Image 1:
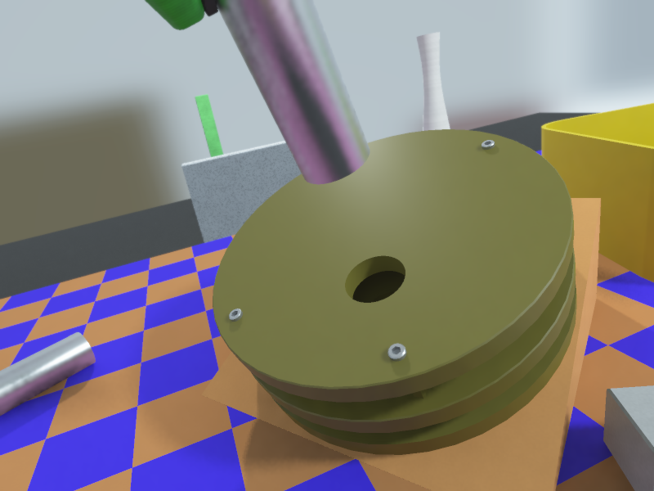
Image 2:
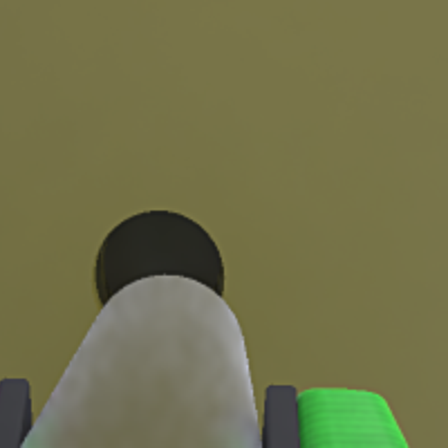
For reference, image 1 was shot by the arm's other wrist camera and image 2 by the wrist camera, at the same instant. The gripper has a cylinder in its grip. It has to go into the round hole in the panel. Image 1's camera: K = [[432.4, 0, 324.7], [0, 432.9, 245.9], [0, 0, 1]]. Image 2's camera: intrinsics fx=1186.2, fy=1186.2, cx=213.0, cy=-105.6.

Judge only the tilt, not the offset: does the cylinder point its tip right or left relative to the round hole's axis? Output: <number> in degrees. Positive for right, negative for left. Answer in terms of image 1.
+0.7
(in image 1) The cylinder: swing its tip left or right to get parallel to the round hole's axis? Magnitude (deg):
0.7° left
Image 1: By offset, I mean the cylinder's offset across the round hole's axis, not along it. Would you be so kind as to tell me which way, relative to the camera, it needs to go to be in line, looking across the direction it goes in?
Away from the camera
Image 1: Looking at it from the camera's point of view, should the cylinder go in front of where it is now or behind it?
behind
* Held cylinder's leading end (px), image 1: [335, 162]
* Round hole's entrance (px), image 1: [374, 278]
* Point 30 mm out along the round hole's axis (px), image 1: [341, 203]
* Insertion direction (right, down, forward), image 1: [0.37, 0.72, 0.59]
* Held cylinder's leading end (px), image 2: [165, 358]
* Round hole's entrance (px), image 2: [157, 279]
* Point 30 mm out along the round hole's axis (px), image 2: [150, 310]
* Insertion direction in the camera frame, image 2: [-0.02, 0.19, 0.98]
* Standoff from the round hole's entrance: 43.1 mm
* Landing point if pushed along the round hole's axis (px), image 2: [172, 301]
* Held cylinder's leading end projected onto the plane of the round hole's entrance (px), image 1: [385, 279]
